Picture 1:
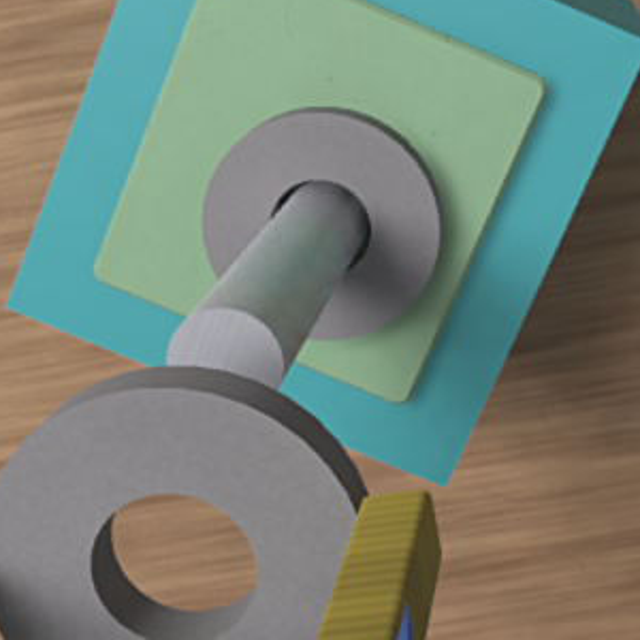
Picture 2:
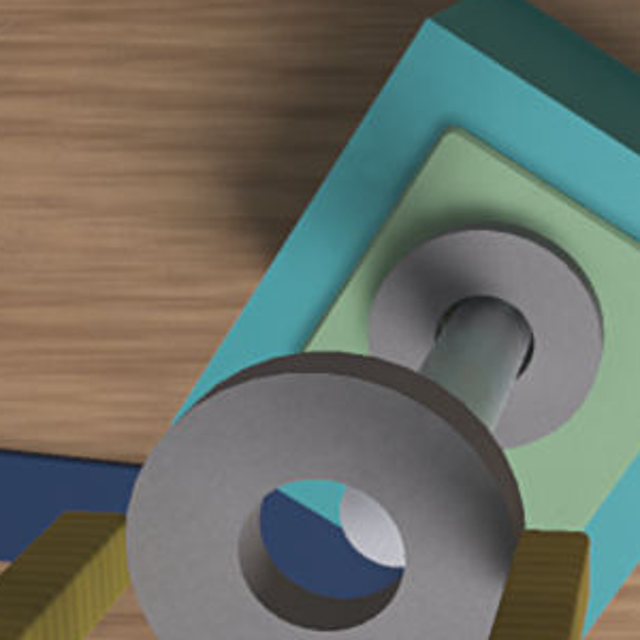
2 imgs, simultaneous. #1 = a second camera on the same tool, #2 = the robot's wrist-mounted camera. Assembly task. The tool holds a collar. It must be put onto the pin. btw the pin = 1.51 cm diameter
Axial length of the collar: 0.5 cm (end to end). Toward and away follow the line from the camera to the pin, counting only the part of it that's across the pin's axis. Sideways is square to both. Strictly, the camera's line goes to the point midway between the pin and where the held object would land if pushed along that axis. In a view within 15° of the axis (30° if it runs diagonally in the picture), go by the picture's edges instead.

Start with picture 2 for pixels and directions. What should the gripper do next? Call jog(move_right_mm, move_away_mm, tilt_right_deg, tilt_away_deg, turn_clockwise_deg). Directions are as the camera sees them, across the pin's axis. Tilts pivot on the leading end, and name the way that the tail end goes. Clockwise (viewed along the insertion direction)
jog(5.5, 10.2, 0, 0, 0)
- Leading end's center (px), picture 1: (191, 539)
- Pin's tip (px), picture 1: (225, 363)
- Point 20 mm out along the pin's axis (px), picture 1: (161, 454)
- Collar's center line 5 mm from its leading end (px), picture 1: (173, 570)
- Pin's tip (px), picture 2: (397, 515)
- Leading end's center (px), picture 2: (339, 525)
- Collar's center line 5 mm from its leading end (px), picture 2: (321, 556)
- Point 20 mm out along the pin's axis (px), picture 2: (339, 629)
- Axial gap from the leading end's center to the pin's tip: 18.3 mm
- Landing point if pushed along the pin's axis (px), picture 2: (393, 433)
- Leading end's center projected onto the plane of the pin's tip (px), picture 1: (245, 445)

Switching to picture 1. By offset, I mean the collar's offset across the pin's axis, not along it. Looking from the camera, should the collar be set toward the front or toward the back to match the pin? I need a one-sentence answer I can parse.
It should be set toward the front.
